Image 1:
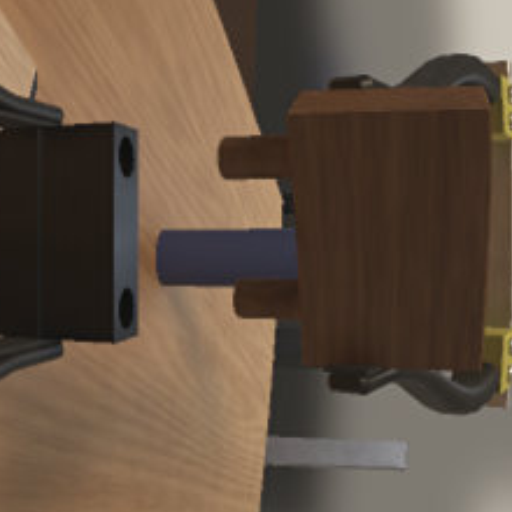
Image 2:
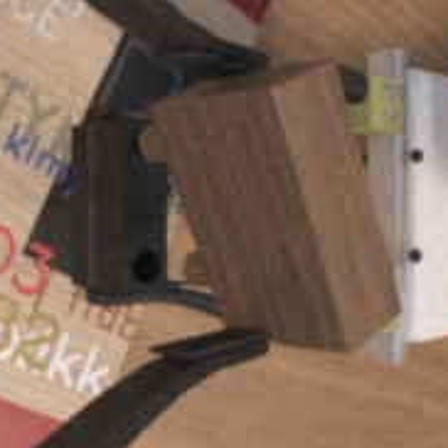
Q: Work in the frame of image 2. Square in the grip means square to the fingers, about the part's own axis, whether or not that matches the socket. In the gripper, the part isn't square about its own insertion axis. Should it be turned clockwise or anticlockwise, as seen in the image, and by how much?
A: clockwise, 24°
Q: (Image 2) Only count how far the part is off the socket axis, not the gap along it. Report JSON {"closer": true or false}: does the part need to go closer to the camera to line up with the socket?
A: {"closer": false}
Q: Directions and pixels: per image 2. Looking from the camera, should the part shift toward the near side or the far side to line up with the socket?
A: Far side
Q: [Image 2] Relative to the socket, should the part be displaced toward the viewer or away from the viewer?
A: Away from the viewer
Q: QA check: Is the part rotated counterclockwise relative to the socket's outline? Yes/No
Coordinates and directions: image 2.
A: Yes
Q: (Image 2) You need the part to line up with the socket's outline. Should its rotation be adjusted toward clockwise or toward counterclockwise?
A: It should be adjusted toward clockwise.
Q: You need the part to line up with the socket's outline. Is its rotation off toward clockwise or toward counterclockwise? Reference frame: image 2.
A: It's off toward counterclockwise.
